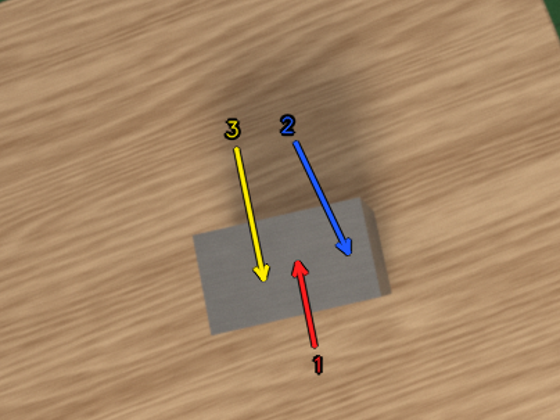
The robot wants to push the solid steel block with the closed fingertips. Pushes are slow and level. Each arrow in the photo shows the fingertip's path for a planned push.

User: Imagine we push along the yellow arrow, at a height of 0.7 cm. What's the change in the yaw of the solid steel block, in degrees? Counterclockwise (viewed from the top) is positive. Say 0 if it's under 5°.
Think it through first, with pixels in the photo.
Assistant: The push goes from (236, 149) to (263, 278).
In the photo, it goes mostly down.
The center of mass is at (301, 267). Projected to the push's height, it's at (310, 267).
The push's line passes left of the center of mass.
Pushing down, left of the center of mass, turns it counterclockwise.
Answer: 34
